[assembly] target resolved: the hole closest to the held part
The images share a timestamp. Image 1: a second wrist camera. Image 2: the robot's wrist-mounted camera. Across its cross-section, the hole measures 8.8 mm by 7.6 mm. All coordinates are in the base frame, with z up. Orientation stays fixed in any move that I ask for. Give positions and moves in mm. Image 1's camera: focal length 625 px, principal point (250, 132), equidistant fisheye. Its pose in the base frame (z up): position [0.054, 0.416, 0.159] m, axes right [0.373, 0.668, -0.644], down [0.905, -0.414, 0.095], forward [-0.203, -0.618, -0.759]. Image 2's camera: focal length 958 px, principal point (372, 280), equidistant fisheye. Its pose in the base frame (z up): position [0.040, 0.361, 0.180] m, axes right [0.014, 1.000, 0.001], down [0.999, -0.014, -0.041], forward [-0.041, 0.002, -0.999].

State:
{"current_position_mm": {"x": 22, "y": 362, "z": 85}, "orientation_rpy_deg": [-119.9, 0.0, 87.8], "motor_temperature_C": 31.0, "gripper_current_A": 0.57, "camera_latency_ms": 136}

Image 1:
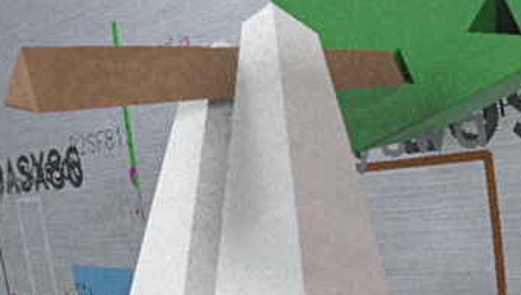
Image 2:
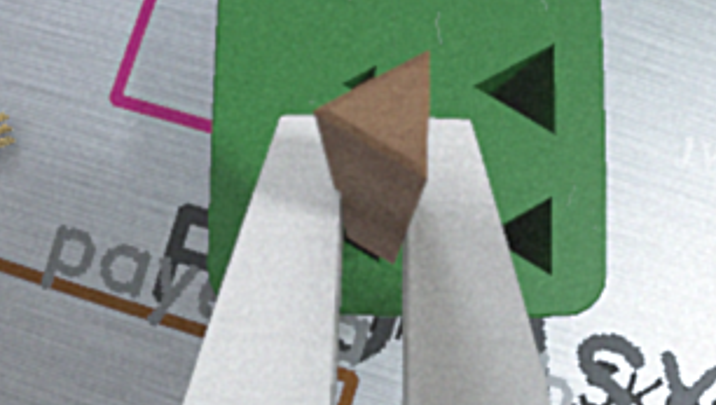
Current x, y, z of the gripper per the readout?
{"x": 22, "y": 362, "z": 85}
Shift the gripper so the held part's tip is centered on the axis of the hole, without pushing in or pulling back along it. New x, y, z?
{"x": 21, "y": 360, "z": 85}
